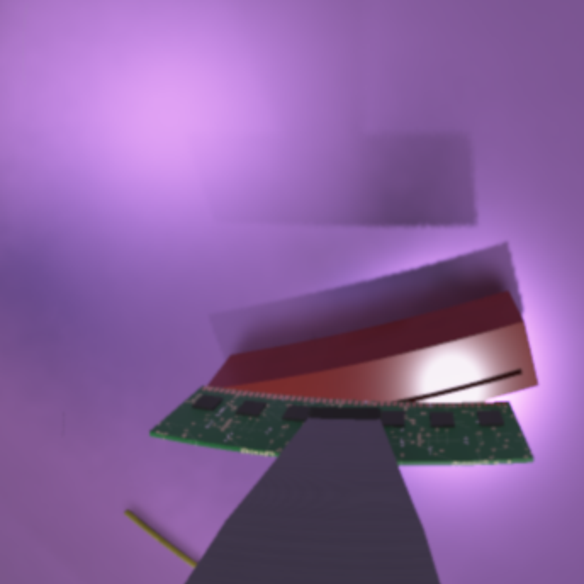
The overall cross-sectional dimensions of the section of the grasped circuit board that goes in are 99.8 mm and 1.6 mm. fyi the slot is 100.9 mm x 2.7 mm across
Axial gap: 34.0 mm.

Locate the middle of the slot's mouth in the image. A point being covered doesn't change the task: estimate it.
(393, 403)
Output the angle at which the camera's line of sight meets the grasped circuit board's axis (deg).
24
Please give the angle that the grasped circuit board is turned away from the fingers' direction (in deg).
8
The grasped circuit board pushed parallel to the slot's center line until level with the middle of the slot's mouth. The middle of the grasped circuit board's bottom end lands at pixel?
(361, 356)
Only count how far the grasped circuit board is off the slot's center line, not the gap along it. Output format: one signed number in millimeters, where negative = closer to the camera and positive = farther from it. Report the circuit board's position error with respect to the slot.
-19.1
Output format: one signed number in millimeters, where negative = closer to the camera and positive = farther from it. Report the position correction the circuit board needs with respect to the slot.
19.1
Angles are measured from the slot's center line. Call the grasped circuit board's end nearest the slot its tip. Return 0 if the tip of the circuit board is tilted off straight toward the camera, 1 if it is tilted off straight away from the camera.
1
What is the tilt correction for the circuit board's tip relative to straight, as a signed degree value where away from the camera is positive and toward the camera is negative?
-8°
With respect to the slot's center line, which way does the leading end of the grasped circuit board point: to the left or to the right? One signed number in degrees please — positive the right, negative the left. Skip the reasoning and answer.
1
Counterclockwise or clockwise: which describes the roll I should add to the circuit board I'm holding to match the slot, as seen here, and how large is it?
Counterclockwise, 16°.
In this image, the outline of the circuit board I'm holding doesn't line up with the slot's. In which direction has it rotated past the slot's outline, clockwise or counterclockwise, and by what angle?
Clockwise, 16°.
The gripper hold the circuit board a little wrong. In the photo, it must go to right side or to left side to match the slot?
Right side
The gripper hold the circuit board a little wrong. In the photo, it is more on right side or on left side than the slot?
Left side
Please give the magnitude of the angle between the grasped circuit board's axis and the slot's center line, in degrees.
8
